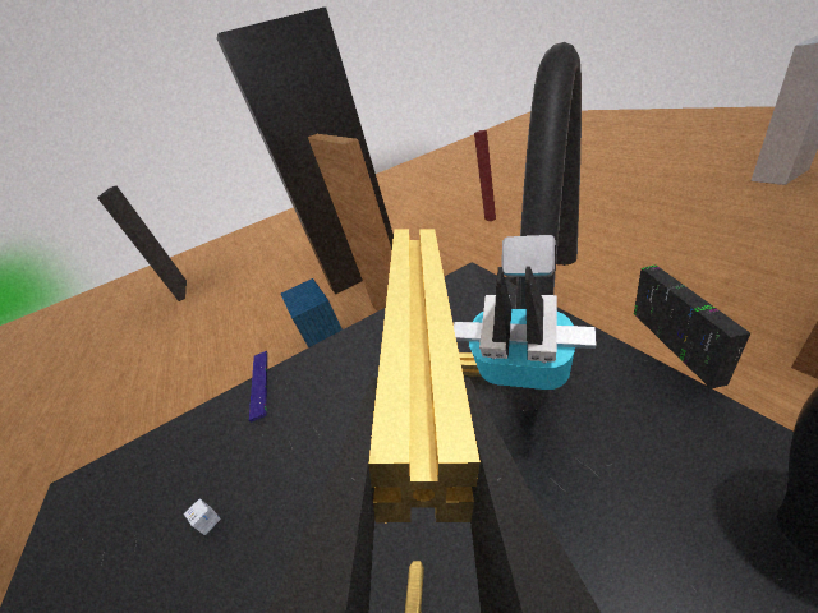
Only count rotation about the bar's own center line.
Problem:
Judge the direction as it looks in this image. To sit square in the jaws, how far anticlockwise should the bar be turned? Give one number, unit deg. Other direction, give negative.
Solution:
-1
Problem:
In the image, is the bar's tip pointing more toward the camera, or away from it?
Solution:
away
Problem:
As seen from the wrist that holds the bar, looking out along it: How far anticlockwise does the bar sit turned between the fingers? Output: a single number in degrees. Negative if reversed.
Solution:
1
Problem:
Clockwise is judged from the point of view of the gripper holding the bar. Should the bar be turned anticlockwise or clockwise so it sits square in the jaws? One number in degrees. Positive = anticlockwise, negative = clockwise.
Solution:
-1
